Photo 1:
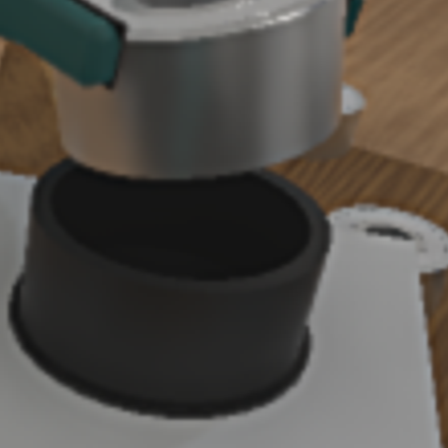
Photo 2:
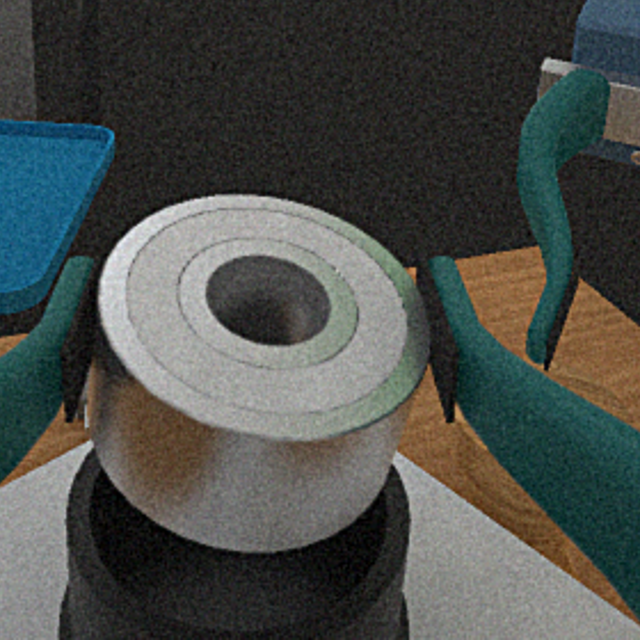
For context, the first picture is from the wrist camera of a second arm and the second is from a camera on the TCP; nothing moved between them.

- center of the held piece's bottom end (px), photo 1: (195, 120)
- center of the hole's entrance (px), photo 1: (177, 209)
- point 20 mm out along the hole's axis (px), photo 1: (198, 104)
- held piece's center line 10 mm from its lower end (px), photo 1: (193, 63)
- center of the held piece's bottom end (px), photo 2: (243, 406)
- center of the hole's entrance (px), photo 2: (239, 497)
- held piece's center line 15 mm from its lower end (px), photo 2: (260, 333)
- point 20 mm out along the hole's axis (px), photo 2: (243, 391)
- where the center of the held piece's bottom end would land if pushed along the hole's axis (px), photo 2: (239, 497)
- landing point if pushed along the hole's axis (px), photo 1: (178, 210)

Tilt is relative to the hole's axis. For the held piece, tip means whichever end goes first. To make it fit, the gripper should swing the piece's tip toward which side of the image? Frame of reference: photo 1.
Left

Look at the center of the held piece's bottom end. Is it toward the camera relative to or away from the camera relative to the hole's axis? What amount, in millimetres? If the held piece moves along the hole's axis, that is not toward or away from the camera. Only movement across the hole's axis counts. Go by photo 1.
0 mm

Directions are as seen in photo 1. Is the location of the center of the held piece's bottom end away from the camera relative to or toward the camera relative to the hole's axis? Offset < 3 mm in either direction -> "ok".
ok
